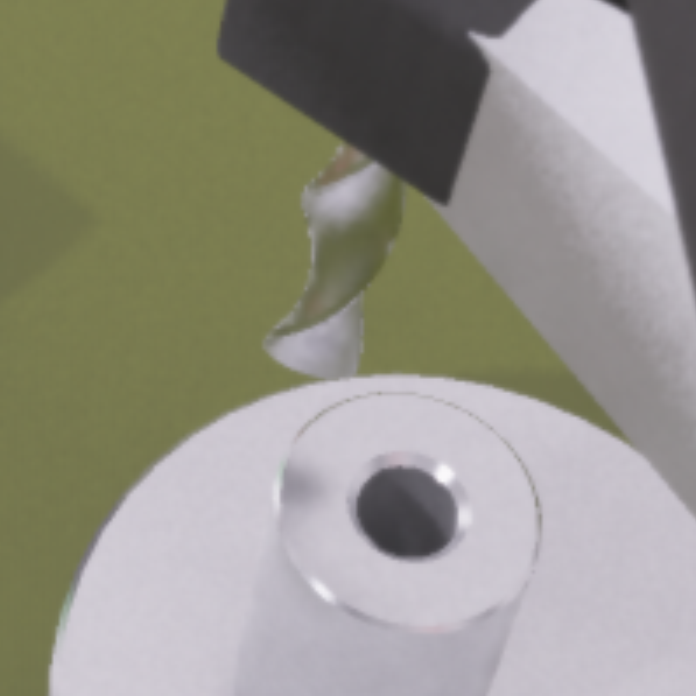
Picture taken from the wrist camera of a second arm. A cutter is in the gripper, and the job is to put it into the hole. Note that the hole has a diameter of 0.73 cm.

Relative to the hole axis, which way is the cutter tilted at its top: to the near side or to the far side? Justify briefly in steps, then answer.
If it were straight, the cutter would be seen about 33° from end-on
It's seen about 35° from end-on
Its top leans 35 - 33 = 2° to the far side, so its bottom points to the near side
So: far side
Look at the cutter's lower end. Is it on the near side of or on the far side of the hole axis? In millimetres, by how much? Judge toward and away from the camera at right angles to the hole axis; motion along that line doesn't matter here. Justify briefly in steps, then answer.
Bottom at (309, 356), hole at (408, 506)
Gap along the axis ≈ 8.3 mm
Pushed straight in, it lands at (295, 419)
Its miss has a component of 51.9 px to the far side
Scale that way ≈ 12.23 px/mm
Offset = 51.9 / 12.23 = 4.2 mm
So: 4.2 mm to the far side
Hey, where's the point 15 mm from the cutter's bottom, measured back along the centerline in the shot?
(345, 229)
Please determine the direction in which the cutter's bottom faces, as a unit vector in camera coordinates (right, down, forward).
[-0.09, 0.70, 0.71]
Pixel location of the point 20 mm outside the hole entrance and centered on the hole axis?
(453, 351)
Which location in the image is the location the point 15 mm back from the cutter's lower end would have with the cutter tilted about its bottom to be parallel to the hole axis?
(337, 232)
